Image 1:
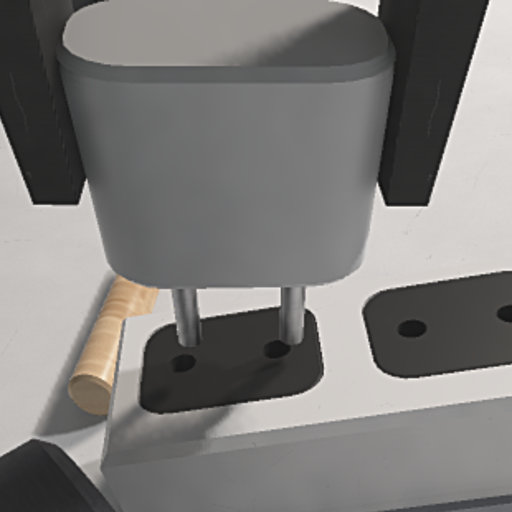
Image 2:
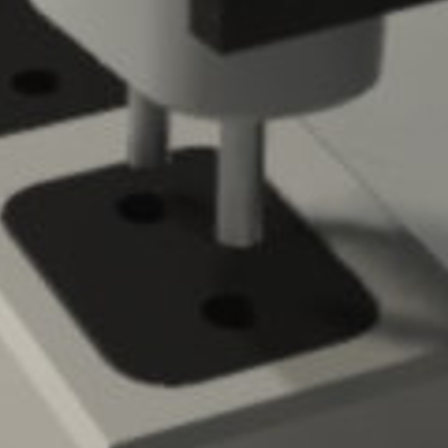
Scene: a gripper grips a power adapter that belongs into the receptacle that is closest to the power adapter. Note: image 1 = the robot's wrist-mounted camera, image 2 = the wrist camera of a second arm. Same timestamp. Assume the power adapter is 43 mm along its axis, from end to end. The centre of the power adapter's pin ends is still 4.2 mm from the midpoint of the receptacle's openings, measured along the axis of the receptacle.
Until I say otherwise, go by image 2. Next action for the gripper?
Swing the power adapter's top 8.8° toward the viewer, pivoting on its bottom. Shift the power adapter 3.8 mm toward the viewer. Then push it straight in.
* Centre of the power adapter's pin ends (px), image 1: [241, 340]
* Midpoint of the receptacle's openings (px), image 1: [228, 356]
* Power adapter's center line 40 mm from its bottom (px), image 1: [229, 64]
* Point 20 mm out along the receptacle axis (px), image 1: [205, 251]
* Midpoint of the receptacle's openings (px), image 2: [185, 258]
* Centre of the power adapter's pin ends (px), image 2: [191, 201]
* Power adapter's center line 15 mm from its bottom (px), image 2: [197, 61]
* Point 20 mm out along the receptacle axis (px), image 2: [196, 86]
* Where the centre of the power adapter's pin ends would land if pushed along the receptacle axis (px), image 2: [189, 236]
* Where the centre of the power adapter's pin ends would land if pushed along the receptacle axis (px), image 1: [245, 360]
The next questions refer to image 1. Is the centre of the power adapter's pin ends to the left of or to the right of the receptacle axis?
Right
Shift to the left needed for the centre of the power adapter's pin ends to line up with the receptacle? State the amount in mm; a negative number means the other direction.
3.0
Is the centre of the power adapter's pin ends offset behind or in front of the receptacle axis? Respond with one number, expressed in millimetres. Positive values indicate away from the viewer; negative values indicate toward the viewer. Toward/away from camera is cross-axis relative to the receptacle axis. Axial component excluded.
-2.4
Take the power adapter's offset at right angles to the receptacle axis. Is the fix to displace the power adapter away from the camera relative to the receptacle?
Yes
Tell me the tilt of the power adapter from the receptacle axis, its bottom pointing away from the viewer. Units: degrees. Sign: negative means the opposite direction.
4.3
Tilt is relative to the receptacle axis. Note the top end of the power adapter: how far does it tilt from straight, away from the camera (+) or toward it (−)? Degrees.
-4.3°
